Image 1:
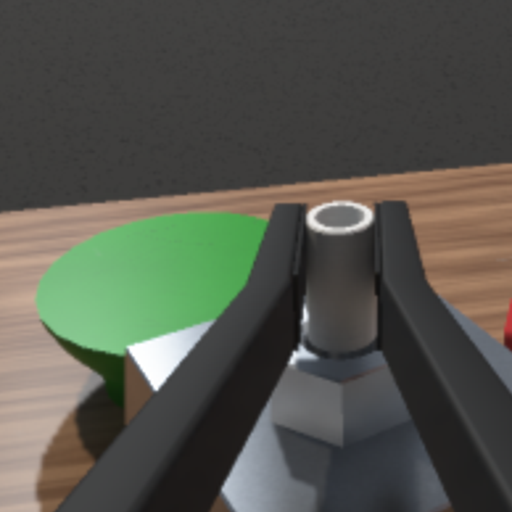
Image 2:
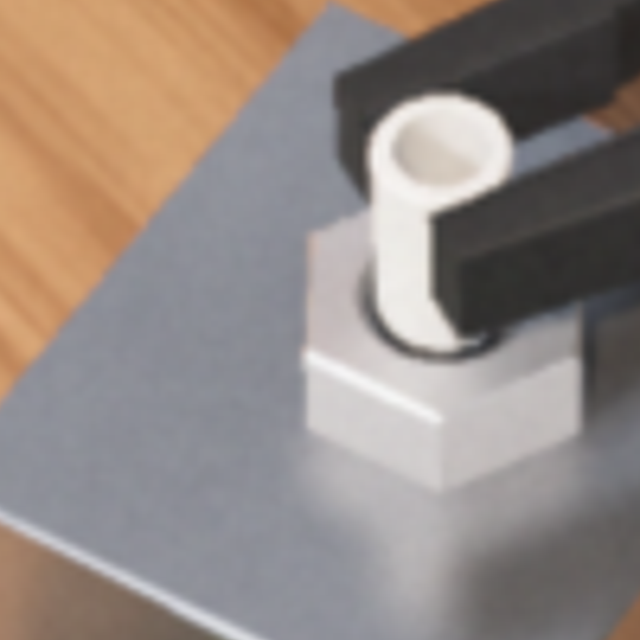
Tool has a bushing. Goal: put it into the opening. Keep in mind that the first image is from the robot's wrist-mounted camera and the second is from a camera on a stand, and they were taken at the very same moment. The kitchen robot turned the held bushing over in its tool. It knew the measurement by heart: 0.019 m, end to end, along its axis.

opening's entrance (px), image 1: (342, 333)
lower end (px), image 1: (341, 332)
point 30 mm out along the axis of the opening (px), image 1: (340, 150)
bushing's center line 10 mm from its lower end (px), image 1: (340, 271)
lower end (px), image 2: (446, 294)
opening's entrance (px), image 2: (444, 294)
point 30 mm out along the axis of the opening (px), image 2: (437, 62)
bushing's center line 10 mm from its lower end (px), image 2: (443, 219)
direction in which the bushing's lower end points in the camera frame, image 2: [0.02, 0.58, 0.81]
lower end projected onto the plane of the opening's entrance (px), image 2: (446, 296)
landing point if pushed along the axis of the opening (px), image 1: (341, 333)
